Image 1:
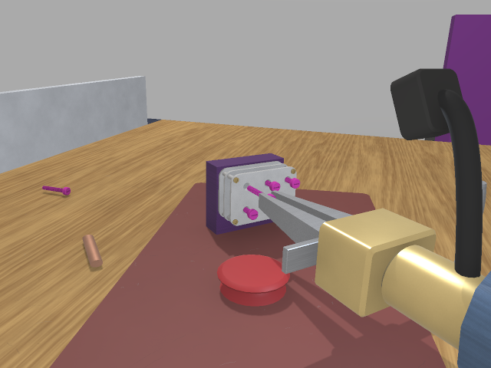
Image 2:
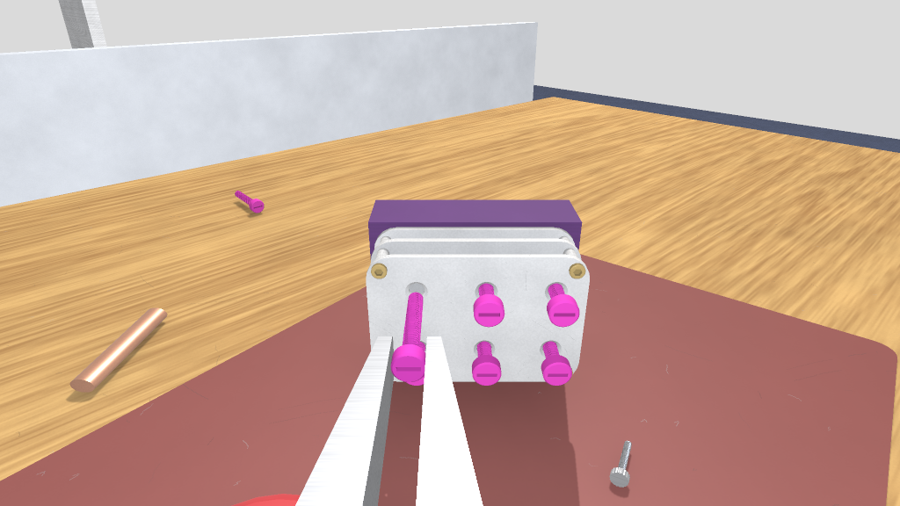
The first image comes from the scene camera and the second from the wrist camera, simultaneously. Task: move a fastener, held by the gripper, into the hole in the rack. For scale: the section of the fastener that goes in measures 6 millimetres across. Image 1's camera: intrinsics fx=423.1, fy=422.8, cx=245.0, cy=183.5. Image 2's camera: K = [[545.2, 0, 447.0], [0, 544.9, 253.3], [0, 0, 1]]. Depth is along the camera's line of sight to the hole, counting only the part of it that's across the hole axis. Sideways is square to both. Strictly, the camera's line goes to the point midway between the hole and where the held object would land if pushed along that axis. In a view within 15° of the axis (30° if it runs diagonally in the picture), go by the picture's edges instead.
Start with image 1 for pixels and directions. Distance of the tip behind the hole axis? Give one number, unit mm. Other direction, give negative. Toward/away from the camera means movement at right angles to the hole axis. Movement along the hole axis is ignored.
0.0
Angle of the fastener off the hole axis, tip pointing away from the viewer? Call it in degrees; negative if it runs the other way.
0
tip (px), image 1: (249, 188)
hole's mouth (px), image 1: (246, 186)
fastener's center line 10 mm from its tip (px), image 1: (254, 190)
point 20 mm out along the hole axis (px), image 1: (256, 192)
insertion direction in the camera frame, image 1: [-0.51, -0.28, 0.81]
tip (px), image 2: (415, 298)
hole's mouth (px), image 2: (416, 291)
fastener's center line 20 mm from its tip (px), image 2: (412, 327)
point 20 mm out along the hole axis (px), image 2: (413, 319)
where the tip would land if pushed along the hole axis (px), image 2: (416, 292)
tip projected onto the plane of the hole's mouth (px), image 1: (246, 186)
